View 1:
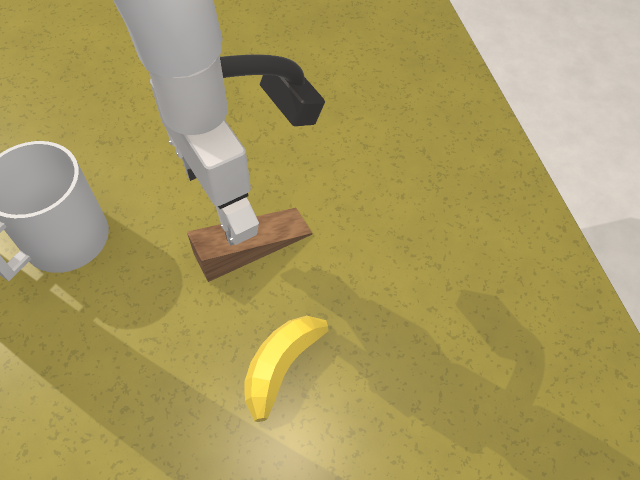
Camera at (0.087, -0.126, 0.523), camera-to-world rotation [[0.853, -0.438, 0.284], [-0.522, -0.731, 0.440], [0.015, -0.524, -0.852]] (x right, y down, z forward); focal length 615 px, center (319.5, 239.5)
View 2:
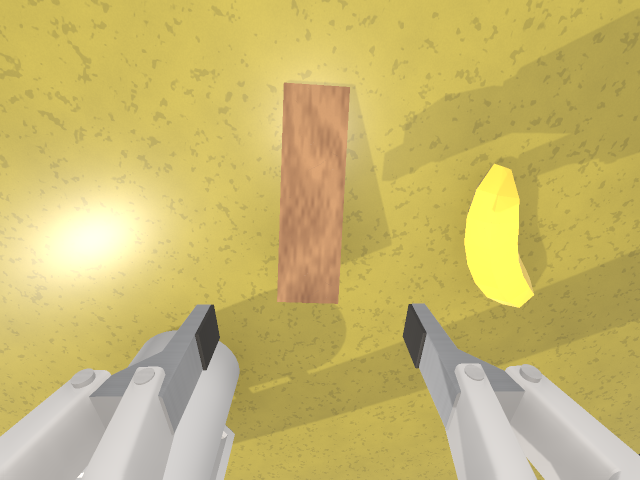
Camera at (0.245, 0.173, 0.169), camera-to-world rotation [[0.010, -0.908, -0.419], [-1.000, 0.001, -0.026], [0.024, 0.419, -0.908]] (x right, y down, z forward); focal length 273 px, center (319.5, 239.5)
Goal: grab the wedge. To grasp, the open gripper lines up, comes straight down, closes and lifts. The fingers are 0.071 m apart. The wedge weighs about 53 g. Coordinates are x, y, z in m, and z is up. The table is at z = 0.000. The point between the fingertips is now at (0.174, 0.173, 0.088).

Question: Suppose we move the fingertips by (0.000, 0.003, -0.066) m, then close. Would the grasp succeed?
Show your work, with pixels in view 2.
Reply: Open fingertips: (246, 245) and (366, 245)
Their height above the table: 0.022 m
Way in: clear.
The fingers overlap it by 0.013 m from their tips.
Width at the pads: 0.035 m
Once gripped, the pads press on it head-on.
Weight: about 53 g
Center of mass: (311, 221), 0.013 m horizontally from the middle of where it's gripped
The pads can hold that.
Answer: Yes

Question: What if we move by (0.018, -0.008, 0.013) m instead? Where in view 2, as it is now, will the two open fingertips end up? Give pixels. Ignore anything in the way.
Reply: (220, 302) and (450, 301)

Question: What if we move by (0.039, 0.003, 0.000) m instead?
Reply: (188, 223) and (412, 224)

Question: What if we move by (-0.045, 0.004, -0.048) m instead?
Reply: (245, 325) and (363, 324)

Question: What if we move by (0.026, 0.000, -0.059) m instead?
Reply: (245, 206) and (378, 206)

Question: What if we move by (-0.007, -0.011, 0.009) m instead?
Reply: (243, 353) and (439, 352)

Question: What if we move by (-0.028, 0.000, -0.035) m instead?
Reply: (245, 317) and (377, 316)

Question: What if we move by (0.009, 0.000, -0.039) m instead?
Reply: (239, 252) and (383, 252)

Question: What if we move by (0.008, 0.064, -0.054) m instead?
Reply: (126, 241) and (259, 241)
